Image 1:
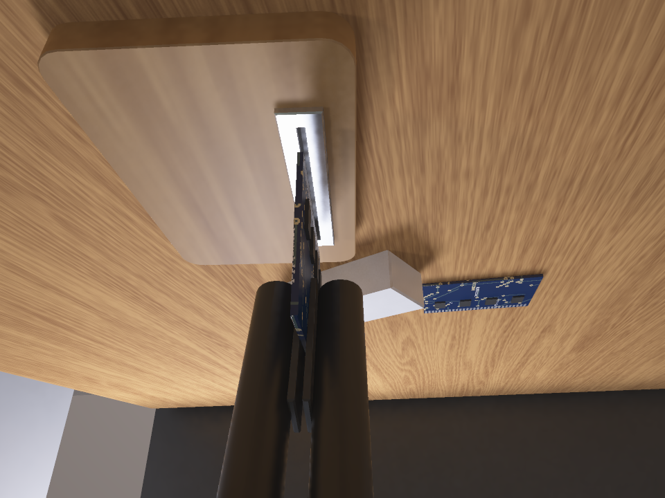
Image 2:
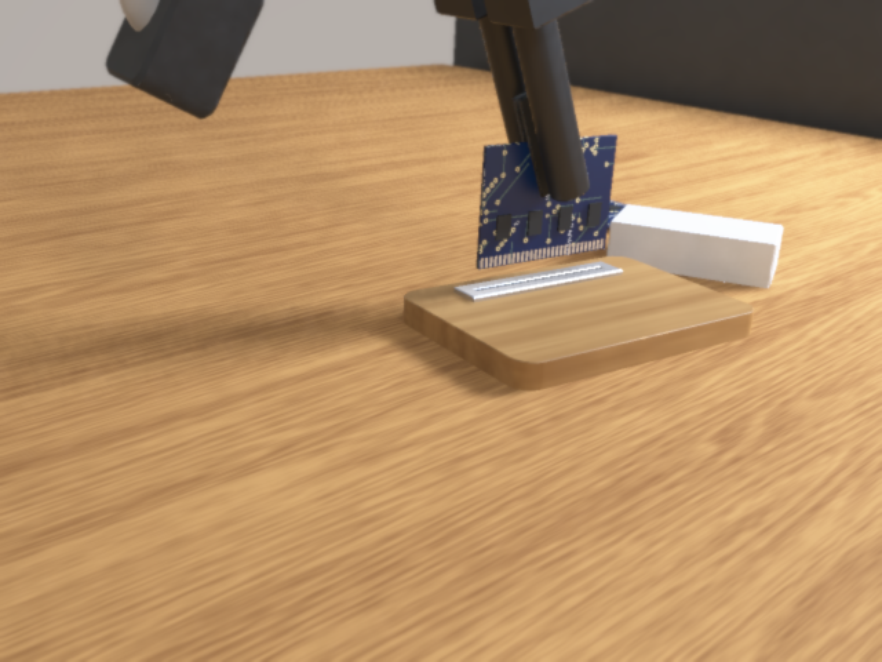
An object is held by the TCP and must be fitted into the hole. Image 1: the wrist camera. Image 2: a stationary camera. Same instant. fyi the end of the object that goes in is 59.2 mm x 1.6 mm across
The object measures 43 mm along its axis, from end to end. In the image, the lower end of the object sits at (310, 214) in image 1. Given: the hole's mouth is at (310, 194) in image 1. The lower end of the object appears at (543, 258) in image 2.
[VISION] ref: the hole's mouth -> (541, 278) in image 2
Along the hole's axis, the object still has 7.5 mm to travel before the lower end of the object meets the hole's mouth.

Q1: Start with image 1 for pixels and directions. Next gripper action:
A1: It's lined up and straight, so push it straight in.
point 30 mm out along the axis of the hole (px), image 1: (308, 281)
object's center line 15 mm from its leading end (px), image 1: (309, 258)
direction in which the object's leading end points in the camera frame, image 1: [0.00, -0.89, 0.46]
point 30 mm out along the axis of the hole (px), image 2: (548, 197)
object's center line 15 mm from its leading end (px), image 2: (546, 218)
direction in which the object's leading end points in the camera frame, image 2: [-0.05, 0.93, 0.36]
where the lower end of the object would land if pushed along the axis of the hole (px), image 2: (541, 277)
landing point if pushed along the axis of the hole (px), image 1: (311, 194)

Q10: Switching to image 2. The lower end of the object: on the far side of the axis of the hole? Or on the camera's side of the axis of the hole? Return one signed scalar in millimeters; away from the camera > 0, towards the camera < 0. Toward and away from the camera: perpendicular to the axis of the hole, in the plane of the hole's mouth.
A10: 0.1
